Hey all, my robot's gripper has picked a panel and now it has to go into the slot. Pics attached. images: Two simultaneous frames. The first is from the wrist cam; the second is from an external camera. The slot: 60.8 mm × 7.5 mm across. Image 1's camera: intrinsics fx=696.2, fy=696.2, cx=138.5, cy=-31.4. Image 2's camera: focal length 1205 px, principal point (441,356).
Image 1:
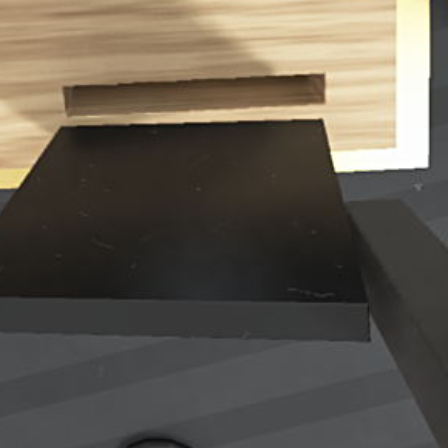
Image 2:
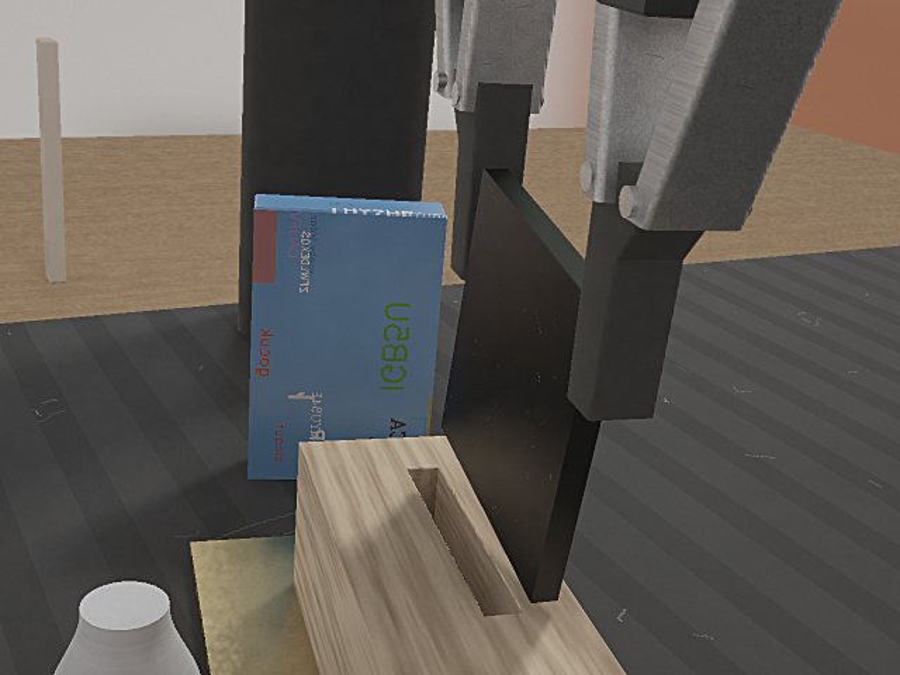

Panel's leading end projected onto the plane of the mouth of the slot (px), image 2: (490,536)
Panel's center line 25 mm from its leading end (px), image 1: (176,186)
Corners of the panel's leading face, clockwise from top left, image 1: (61,125), (323,118), (324,142), (63,148)
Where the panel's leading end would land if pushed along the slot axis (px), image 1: (186,121)
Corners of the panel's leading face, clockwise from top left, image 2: (440,427), (463,426), (557,601), (530,604)
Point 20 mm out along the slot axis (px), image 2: (467,447)
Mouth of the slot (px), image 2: (459,533)
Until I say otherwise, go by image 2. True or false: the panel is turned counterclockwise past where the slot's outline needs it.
True
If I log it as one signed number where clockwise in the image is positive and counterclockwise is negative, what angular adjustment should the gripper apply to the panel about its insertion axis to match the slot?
2°
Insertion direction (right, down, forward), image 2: [-0.08, 0.93, 0.36]
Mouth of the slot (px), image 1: (194,95)
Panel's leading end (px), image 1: (188,133)
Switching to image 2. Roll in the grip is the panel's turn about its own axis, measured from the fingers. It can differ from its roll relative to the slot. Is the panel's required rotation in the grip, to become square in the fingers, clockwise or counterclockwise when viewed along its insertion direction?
Clockwise
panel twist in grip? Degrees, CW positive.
-2°
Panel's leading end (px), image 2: (493,506)
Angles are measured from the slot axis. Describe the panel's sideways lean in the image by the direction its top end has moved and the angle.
Right, 4°
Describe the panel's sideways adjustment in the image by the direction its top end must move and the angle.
Left, 4°
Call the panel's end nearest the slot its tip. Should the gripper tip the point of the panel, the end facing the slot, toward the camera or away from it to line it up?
Toward the camera
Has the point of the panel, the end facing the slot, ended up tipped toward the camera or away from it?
Away from it
